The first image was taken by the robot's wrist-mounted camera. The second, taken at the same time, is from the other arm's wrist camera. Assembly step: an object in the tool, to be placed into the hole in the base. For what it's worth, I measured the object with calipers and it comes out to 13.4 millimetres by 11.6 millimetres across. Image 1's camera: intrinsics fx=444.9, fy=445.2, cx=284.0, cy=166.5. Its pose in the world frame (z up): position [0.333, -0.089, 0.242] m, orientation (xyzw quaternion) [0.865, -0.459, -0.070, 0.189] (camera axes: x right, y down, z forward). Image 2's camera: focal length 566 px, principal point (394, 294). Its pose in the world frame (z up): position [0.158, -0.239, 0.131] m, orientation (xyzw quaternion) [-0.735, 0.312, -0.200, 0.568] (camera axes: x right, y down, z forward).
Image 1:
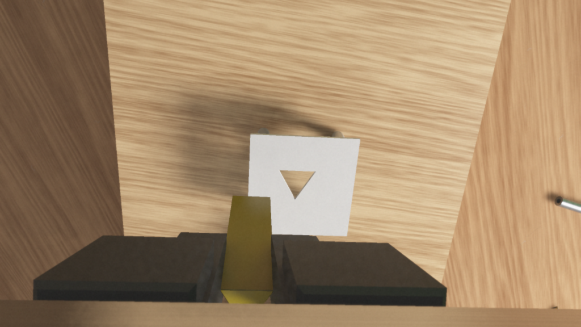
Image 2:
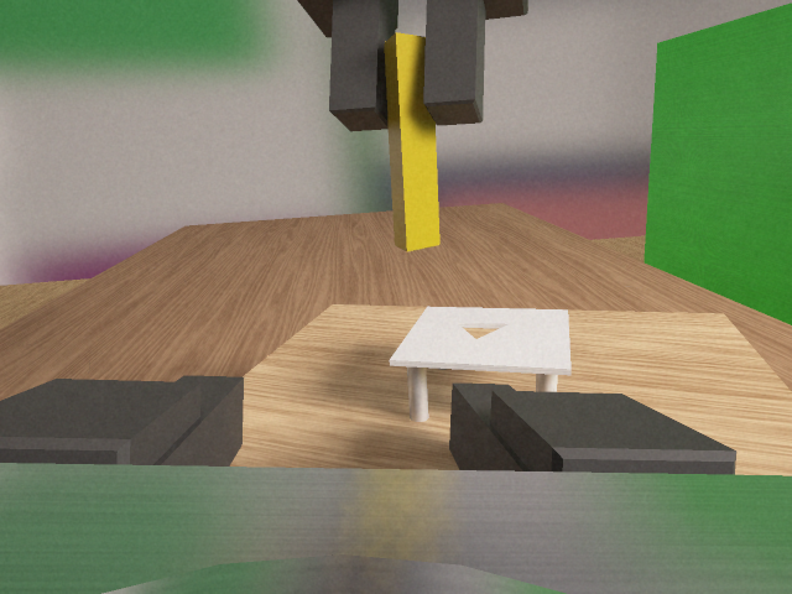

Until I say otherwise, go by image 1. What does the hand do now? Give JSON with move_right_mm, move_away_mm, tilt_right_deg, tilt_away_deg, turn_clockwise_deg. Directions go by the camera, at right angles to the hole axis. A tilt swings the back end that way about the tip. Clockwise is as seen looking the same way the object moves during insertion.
{"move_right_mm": 18.1, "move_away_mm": 2.4, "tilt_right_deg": 0, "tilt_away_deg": 2, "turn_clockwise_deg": 0}
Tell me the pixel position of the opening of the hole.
(296, 180)
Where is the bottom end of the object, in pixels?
(251, 205)
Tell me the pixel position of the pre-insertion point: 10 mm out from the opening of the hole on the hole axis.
(298, 191)
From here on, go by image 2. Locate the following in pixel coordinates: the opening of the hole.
(480, 328)
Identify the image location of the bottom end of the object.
(413, 247)
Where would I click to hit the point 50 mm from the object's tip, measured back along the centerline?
(404, 57)
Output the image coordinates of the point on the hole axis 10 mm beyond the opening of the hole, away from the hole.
(479, 294)
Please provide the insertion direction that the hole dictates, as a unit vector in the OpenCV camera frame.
[0.06, 0.96, 0.27]
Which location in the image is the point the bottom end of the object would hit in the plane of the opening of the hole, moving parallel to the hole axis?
(418, 326)
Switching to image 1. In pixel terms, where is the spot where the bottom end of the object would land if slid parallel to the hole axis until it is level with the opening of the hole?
(252, 178)
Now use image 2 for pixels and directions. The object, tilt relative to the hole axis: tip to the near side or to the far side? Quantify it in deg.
Near side, 2 deg
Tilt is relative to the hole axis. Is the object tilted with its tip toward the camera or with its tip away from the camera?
It's tilted 2° with its tip toward the camera.
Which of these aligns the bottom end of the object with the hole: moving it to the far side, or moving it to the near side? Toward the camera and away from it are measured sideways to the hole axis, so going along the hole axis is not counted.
Near side
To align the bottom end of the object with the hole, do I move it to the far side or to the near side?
Near side
